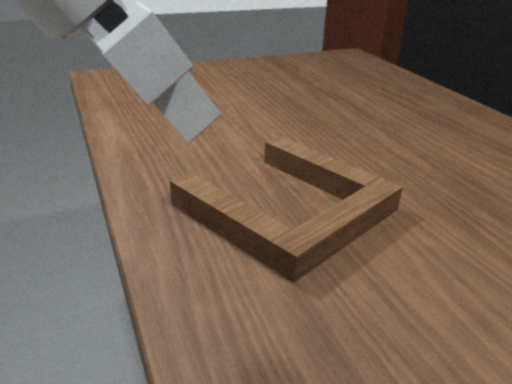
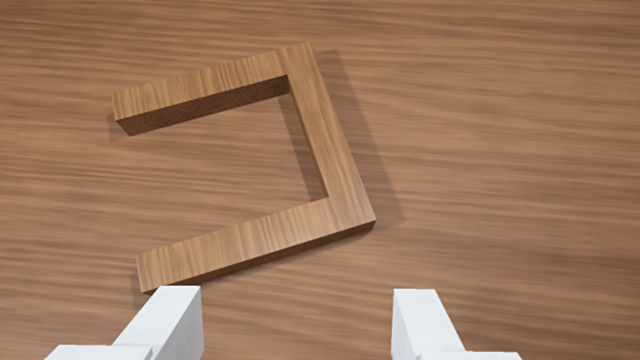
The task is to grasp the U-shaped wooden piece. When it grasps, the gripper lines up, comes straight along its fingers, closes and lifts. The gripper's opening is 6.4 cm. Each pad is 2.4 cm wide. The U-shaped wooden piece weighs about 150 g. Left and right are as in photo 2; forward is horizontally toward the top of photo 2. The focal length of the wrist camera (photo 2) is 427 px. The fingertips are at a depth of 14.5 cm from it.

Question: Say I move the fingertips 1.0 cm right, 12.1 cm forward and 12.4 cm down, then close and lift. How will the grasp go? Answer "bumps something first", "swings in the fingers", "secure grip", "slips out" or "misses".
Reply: secure grip

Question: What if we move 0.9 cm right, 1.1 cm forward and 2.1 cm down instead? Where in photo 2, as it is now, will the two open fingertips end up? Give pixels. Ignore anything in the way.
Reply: (243, 291) and (405, 293)

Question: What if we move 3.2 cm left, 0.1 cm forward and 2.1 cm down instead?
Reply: (136, 317) and (301, 319)

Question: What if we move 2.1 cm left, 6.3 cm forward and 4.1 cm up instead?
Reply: (122, 90) and (329, 91)

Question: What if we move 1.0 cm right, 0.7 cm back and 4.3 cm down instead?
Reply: (252, 341) and (402, 344)
